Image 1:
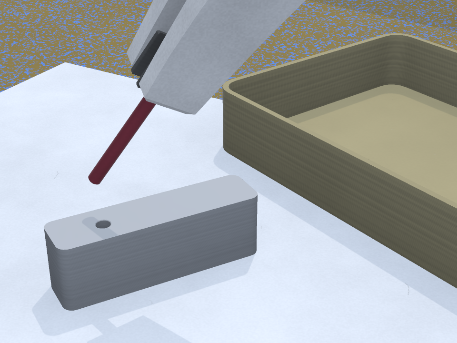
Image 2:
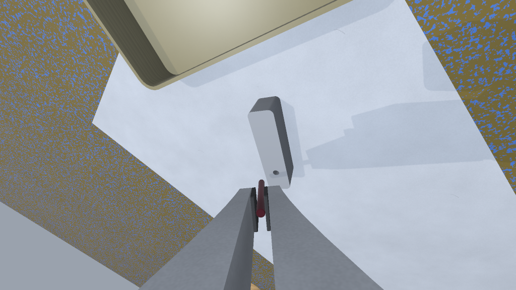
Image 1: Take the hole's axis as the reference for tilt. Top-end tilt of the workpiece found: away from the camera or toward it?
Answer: The top end is tilted 12° toward the camera.

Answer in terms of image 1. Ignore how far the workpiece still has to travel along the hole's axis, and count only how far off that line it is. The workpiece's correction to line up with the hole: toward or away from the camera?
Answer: Toward

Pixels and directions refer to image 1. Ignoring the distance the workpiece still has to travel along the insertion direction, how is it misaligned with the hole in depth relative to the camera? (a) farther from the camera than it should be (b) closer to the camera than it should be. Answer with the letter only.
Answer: a

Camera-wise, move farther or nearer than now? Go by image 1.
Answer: Nearer

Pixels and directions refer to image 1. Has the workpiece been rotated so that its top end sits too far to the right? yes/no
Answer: yes

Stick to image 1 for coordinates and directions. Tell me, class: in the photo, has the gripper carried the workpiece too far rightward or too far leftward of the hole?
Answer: It has carried it too far leftward.

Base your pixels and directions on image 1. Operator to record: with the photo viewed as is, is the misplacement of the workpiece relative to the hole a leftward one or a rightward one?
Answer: Leftward
